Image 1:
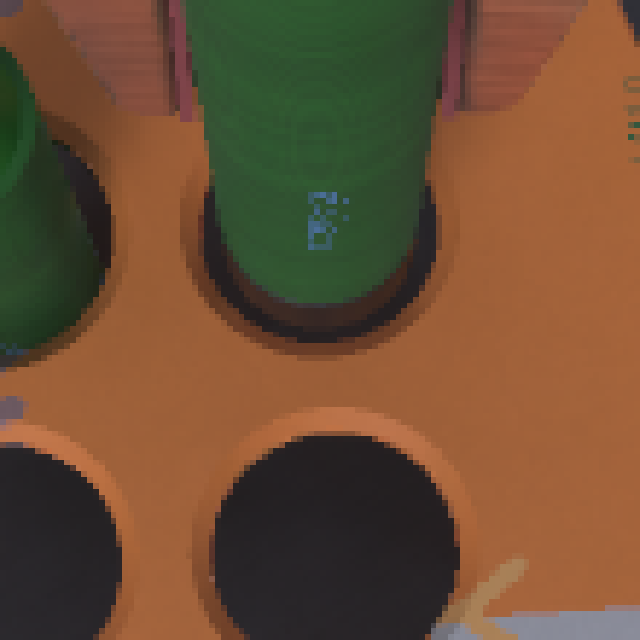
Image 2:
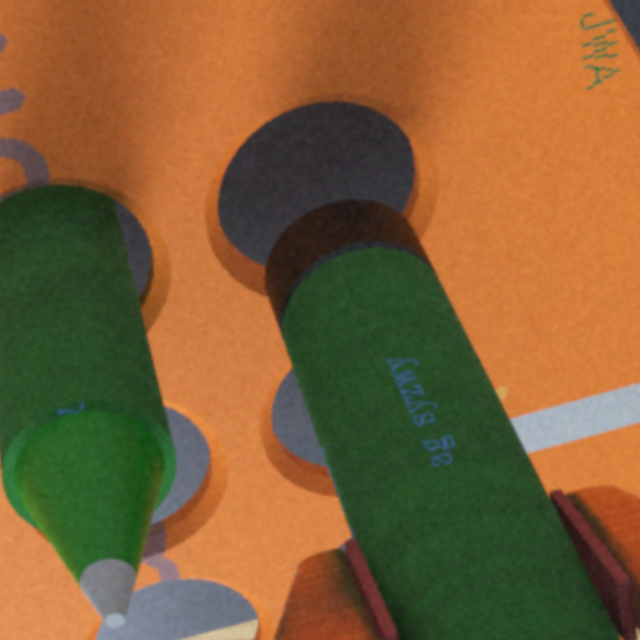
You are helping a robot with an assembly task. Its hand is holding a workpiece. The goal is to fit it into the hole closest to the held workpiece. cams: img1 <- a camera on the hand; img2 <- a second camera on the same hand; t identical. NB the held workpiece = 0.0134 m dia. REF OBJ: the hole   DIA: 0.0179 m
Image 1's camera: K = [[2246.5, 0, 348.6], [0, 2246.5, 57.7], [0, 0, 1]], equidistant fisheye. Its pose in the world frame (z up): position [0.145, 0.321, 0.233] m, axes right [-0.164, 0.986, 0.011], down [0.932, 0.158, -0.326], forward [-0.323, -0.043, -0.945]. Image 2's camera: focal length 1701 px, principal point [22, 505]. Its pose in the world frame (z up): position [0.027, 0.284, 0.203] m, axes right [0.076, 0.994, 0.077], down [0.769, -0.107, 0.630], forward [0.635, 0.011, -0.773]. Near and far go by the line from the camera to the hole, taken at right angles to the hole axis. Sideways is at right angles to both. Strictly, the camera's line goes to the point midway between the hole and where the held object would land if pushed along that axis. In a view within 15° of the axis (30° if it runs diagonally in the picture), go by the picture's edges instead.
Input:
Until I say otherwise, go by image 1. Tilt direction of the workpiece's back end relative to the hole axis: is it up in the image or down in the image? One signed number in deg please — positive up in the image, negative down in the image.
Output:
0
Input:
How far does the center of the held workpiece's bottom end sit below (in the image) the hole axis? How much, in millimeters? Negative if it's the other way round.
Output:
2.8
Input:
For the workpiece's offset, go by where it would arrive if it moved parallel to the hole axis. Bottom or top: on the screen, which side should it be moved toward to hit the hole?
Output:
top
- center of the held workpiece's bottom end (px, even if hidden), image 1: [319, 238]
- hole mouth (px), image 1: [319, 220]
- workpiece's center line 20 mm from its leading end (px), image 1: [318, 158]
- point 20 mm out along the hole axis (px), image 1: [318, 141]
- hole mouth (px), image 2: [321, 202]
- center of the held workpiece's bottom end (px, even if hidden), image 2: [340, 263]
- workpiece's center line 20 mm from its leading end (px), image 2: [398, 399]
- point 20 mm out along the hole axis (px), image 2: [376, 329]
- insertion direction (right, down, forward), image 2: [-0.08, -0.63, 0.77]
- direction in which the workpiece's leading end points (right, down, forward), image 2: [-0.08, -0.63, 0.77]
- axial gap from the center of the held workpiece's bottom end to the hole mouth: 5.6 mm
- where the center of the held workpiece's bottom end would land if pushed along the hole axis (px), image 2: [325, 229]
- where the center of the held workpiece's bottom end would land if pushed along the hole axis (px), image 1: [319, 257]
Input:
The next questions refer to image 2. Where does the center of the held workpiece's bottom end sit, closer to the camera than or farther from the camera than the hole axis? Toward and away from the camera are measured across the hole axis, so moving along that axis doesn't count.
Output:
farther
